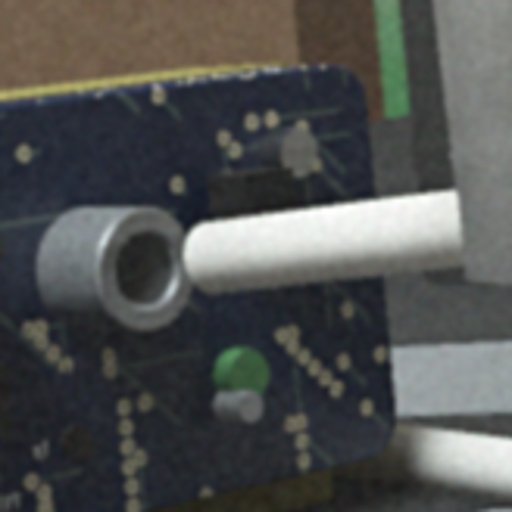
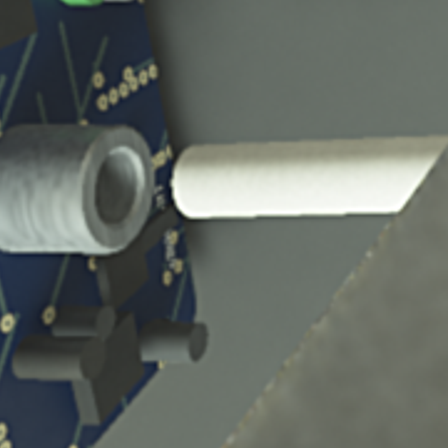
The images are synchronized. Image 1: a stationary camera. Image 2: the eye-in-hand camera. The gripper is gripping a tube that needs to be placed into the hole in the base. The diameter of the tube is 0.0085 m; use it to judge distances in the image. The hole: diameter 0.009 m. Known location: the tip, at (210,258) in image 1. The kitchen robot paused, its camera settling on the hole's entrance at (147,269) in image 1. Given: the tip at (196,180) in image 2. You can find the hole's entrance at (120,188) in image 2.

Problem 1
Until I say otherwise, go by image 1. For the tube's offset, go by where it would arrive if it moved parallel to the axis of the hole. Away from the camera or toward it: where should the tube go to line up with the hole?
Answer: Toward it
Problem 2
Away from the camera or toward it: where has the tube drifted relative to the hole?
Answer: Away from it
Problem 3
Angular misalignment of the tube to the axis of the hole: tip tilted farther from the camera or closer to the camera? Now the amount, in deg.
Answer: 4° closer
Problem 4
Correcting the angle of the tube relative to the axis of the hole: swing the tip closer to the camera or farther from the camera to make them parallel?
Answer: farther
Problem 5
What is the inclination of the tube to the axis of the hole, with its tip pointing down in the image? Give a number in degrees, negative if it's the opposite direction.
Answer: +5
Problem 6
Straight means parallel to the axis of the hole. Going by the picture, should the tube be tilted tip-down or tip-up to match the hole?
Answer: tip-up
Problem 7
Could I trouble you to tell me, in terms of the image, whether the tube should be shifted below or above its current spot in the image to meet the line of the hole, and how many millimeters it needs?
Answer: Below, 1.4 mm
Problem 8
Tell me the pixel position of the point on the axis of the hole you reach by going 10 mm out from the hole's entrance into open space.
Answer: (198,270)
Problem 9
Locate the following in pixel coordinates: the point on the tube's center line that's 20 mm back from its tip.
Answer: (326,244)
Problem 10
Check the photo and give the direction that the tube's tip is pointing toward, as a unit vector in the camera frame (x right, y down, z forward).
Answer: [-0.72, 0.17, 0.67]
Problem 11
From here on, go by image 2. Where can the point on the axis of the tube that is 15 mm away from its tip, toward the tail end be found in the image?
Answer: (313,176)
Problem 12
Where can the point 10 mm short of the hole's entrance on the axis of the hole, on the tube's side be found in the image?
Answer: (199,189)
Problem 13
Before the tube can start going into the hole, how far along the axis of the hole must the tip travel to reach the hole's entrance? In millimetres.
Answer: 10.4 mm
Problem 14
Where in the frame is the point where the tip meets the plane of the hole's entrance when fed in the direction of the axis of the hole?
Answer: (111,179)
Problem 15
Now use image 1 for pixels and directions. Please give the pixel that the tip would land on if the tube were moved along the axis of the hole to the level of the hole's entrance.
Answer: (157,258)
